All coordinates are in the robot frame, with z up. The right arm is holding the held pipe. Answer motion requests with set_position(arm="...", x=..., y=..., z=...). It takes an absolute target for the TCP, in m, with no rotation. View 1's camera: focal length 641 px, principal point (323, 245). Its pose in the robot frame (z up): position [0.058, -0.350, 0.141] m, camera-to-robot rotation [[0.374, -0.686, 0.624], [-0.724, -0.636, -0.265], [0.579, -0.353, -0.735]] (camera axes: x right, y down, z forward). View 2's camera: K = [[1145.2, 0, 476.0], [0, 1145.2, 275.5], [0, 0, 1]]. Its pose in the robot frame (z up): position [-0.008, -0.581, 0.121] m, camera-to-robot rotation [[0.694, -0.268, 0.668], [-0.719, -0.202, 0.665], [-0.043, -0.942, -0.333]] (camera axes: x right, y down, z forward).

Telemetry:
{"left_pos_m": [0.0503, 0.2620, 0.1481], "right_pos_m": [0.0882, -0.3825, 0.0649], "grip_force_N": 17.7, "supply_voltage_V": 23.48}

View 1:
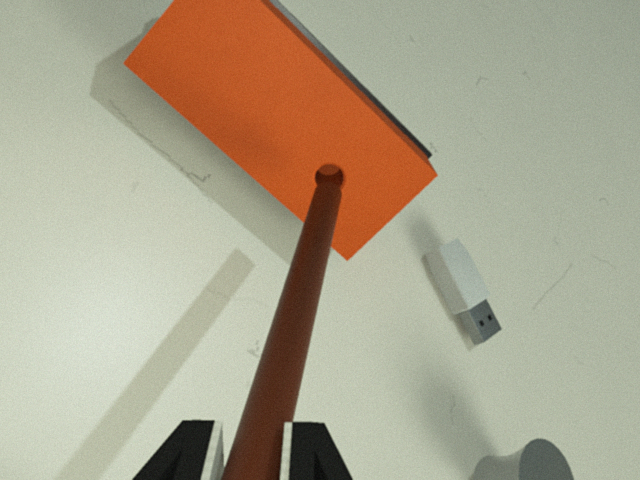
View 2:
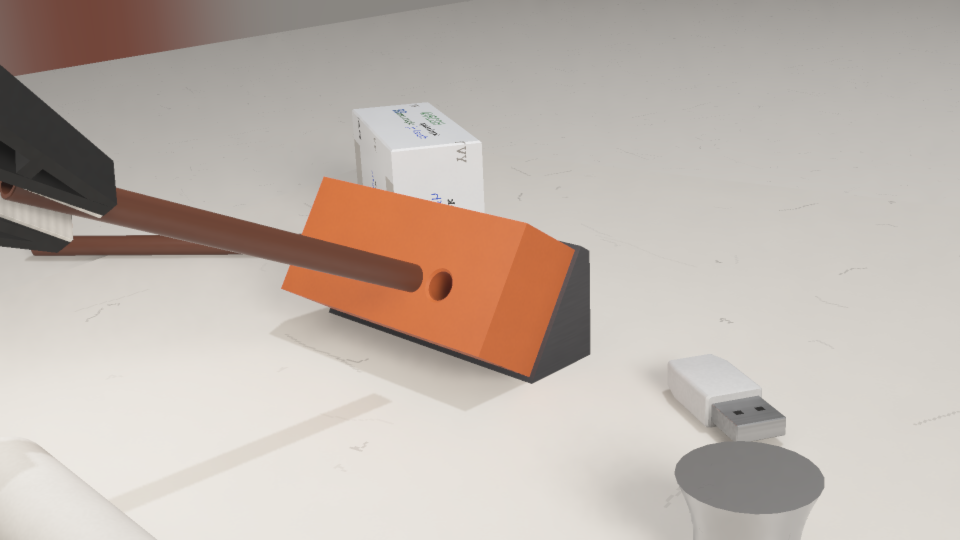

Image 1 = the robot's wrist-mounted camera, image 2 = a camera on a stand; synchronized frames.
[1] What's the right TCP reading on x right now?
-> 0.0882

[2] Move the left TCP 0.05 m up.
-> set_position(arm="left", x=0.0503, y=0.2620, z=0.1981)
